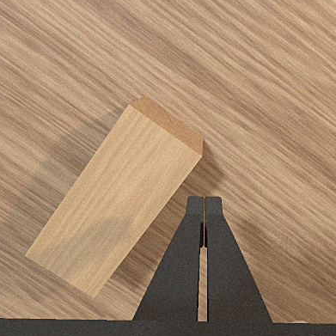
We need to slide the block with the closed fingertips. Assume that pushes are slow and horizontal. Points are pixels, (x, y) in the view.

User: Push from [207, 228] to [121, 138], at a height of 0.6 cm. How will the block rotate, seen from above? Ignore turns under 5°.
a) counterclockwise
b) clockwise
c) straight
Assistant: a
